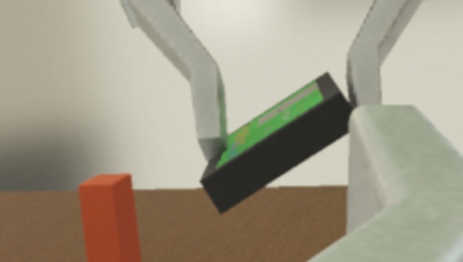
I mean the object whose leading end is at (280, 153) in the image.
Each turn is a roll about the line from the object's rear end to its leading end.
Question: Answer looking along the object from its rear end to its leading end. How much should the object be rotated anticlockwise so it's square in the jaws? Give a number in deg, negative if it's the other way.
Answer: 28
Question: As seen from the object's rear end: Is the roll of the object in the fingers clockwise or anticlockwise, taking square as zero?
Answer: Clockwise
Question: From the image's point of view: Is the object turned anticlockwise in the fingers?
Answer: Yes
